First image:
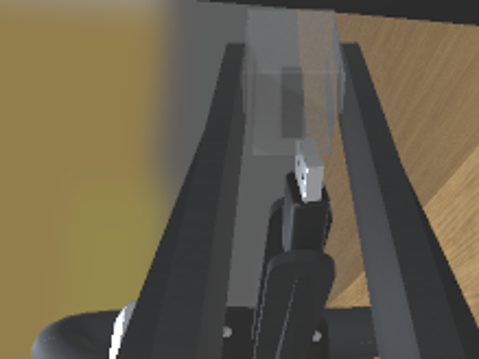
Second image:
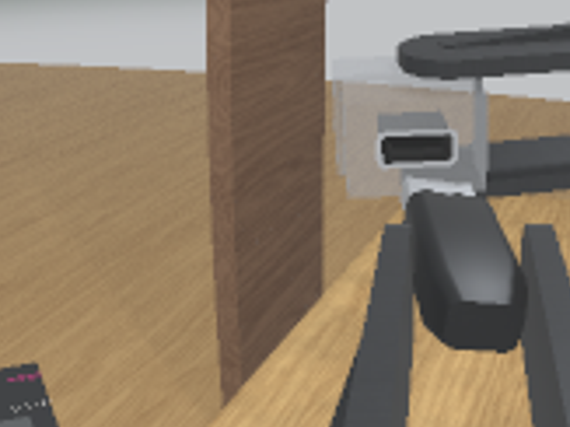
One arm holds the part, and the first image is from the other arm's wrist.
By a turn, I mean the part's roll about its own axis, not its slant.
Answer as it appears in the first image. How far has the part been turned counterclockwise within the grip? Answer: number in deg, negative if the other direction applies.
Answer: +11

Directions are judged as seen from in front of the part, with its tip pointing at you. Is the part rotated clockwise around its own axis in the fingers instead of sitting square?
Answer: No

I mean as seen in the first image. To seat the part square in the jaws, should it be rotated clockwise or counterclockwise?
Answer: Clockwise
